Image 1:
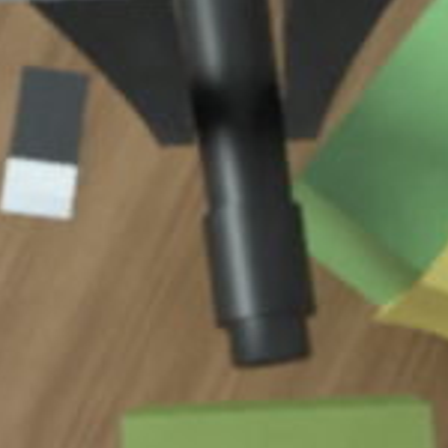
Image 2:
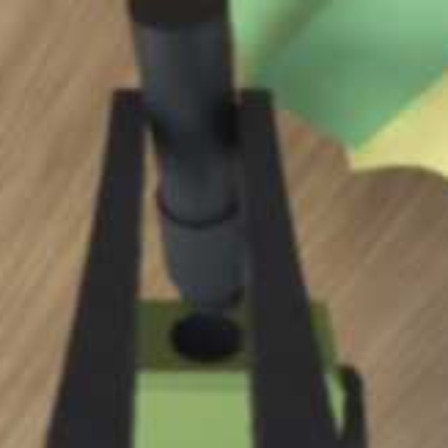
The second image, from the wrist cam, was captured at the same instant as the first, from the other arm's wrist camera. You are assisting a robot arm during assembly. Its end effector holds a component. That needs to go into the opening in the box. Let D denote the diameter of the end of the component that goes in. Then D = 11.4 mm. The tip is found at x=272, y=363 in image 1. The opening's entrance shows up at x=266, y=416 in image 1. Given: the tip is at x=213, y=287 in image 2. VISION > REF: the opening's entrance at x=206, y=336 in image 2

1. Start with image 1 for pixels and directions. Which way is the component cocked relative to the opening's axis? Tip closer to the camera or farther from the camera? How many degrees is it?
13 deg farther
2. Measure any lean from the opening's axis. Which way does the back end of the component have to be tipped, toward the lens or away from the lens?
Away from the lens
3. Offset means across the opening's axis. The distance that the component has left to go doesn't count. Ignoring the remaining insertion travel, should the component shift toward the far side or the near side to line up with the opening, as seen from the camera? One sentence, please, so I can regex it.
It should shift toward the near side.
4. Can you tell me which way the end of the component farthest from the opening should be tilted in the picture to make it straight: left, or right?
Right
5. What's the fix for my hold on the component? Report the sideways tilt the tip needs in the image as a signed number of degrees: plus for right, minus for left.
-6°
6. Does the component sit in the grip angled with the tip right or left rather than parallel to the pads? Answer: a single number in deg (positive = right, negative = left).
5
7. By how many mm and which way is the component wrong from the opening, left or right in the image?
1.1 mm right
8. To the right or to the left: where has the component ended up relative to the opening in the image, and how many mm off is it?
To the right, 1.1 mm
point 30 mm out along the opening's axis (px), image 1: x=259, y=216
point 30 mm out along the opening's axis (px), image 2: x=207, y=176
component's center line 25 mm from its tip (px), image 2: x=199, y=175
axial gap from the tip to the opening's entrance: 8.2 mm
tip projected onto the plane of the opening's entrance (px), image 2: x=213, y=329
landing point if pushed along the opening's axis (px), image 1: x=274, y=420
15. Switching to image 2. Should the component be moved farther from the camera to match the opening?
No
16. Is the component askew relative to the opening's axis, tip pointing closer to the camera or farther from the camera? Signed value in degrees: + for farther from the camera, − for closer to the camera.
13
